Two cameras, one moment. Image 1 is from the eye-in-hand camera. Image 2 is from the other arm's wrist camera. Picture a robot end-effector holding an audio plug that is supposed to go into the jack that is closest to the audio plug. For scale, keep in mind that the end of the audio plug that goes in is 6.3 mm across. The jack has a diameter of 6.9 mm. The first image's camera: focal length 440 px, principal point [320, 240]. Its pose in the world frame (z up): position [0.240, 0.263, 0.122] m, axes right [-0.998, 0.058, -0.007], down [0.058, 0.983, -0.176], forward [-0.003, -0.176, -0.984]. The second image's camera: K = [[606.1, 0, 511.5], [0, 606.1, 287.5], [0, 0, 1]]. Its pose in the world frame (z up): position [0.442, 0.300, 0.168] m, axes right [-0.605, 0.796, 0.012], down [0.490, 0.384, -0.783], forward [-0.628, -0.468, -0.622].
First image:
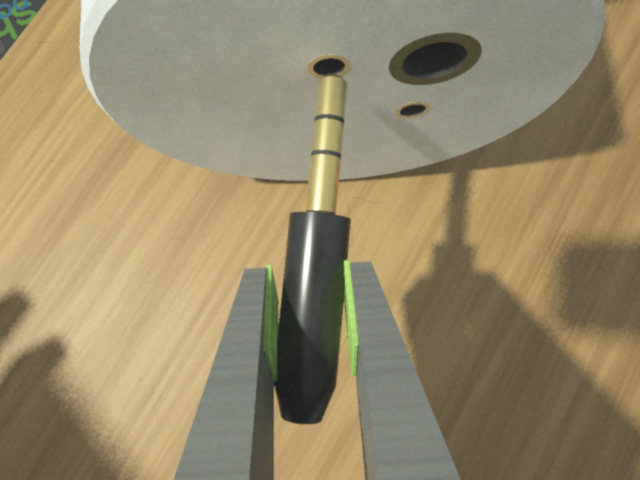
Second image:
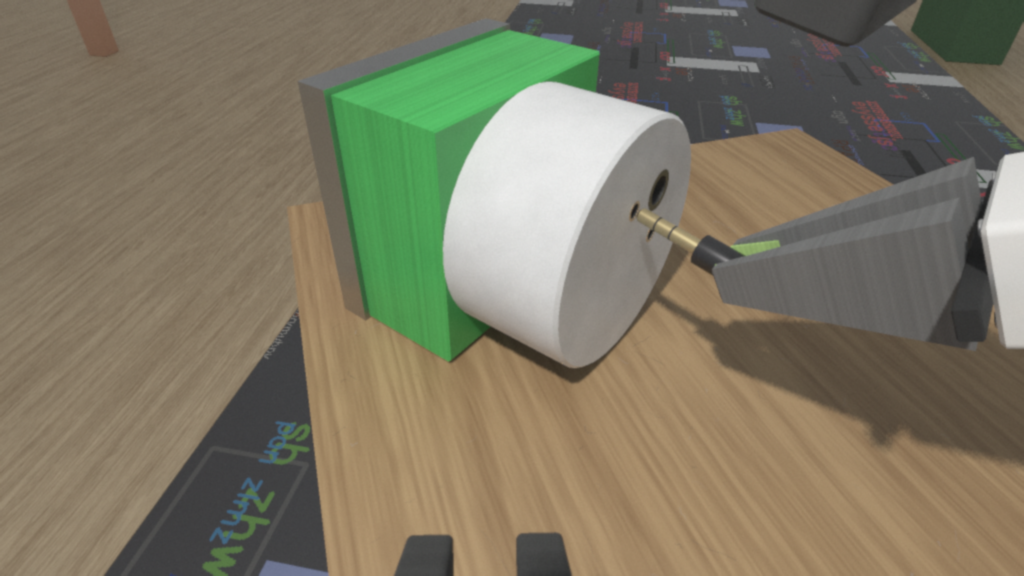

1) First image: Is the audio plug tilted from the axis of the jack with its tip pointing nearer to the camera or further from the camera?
Nearer
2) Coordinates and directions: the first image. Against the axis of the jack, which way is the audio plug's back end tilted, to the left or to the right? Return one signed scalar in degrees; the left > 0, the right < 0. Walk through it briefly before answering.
Tip at [333, 78]
50 mm back along its center line: [311, 313]
If it were straight, that would be at [349, 314]
The difference has a component of 38.9 px to the left
At about 4.99 px/mm, that's 38.9 / 4.99 = 7.8 mm
Its back end leans asin(7.8 / 50) = 9° that way, so its tip points to the right
So: 9
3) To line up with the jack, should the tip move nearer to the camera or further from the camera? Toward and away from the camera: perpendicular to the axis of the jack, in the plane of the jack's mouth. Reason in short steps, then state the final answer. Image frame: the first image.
The first image: tip at [333, 78], jack at [329, 67]
The second image: tip at [639, 213], jack at [634, 211]
Let g be the gap along the axis, d the offset away from the first image's camera, and s the offset to the right in the first image
s ≈ 0.7 mm
In the first image it looks 2.4 mm out along the axis: 0.85 g + 0.52 d = 2.4
In the second image it looks 0.2 mm across the axis (down is positive): 0.81 d - 0.59 s = 0.2
Solving: g = 2.4 mm, d = 0.8 mm
So: Nearer
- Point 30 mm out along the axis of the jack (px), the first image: [338, 203]
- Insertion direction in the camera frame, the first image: [-0.06, -0.98, 0.18]
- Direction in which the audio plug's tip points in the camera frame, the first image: [0.09, -0.99, 0.08]
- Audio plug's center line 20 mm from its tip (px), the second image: [679, 236]
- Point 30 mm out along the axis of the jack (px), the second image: [701, 235]
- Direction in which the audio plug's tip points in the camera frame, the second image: [-0.69, -0.53, 0.50]
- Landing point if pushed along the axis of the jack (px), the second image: [635, 212]
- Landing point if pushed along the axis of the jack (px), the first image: [332, 69]
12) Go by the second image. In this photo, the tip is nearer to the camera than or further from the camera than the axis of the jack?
Further
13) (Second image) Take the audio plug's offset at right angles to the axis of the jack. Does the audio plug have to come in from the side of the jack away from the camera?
Yes
